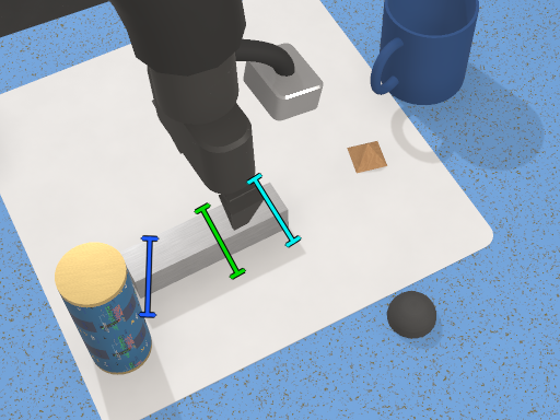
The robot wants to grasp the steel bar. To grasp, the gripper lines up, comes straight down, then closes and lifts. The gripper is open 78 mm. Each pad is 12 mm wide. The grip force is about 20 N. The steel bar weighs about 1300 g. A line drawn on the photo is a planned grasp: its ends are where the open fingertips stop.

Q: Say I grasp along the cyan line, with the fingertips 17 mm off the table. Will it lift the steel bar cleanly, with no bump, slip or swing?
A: No
